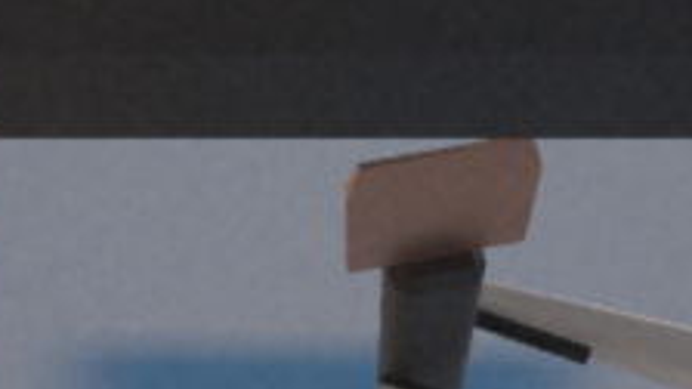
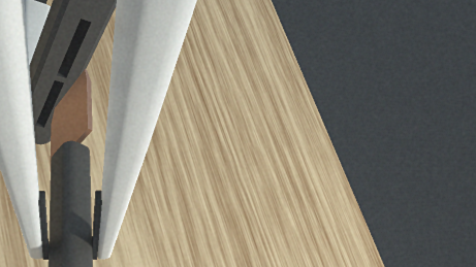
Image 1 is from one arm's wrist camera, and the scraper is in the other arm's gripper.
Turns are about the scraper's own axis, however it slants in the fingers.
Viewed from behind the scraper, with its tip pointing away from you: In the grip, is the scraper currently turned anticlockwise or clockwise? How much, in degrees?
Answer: 32° clockwise
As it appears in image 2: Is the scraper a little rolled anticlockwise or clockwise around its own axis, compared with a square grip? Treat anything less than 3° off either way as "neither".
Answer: Clockwise
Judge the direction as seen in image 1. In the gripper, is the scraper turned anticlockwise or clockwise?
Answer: Anticlockwise
